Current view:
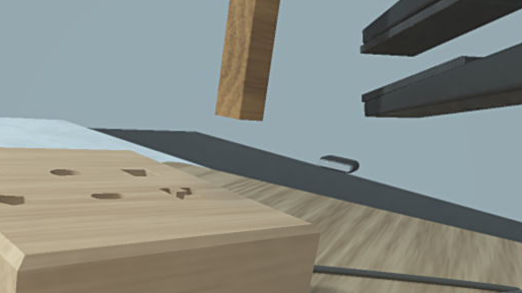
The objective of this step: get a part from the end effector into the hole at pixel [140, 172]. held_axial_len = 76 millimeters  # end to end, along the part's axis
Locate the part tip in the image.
(238, 117)

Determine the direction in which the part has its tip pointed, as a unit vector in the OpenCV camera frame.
[-0.14, 0.97, 0.19]

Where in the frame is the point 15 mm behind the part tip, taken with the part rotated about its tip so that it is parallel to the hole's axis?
(250, 48)

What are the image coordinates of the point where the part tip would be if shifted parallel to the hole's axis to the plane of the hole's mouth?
(224, 210)

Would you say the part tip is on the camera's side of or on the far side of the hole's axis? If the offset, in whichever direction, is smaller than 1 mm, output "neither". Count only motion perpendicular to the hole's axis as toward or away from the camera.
Camera's side

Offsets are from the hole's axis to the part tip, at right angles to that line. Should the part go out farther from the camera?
Yes

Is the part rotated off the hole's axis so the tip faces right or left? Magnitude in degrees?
1° right

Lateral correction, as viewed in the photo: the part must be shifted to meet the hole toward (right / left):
Left
